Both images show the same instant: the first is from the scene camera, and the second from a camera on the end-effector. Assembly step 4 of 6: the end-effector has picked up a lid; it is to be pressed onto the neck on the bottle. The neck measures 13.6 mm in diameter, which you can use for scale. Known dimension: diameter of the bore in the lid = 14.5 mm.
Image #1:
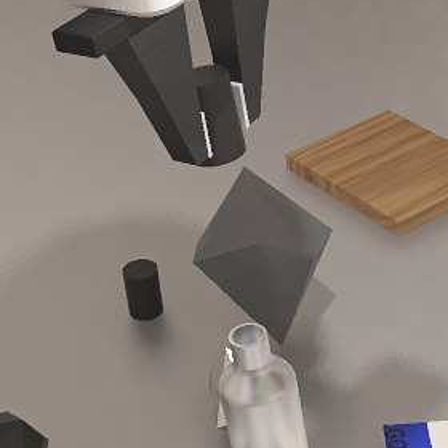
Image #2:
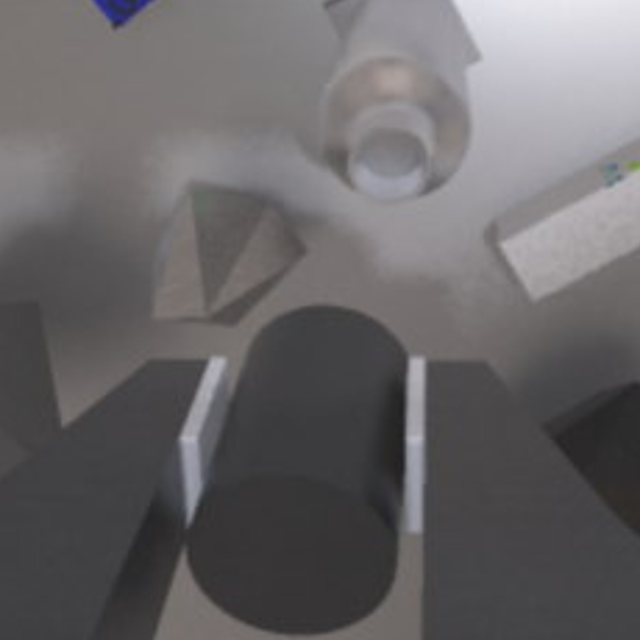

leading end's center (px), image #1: [219, 154]
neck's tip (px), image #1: [247, 334]
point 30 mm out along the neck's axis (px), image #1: [232, 263]
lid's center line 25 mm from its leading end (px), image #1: [199, 78]
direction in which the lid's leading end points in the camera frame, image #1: [0.22, 0.82, 0.53]
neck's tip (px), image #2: [389, 166]
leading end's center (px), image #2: [328, 376]
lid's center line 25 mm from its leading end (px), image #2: [292, 551]
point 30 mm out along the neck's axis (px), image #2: [381, 236]
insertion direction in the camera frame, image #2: [0.01, -0.34, 0.94]
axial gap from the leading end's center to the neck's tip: 68 mm
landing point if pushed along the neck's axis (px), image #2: [365, 166]
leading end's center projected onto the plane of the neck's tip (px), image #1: [253, 328]
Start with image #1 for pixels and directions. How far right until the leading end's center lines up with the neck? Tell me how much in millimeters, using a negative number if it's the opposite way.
-3
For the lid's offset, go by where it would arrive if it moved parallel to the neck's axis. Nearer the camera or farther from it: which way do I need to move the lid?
Nearer the camera.
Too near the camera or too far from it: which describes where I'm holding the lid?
Too far from it.
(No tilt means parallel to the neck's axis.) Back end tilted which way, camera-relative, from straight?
Away from the camera.
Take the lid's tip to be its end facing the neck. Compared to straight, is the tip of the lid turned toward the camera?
Yes
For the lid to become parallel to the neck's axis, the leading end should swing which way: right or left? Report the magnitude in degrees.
left, 2.9°
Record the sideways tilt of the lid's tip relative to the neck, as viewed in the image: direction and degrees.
Right, 2.9°
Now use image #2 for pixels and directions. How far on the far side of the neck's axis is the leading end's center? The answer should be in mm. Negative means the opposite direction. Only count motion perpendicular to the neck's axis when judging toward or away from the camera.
+1
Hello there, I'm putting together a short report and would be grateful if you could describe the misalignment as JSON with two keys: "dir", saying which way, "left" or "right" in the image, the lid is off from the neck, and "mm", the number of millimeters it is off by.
{"dir": "left", "mm": 4}
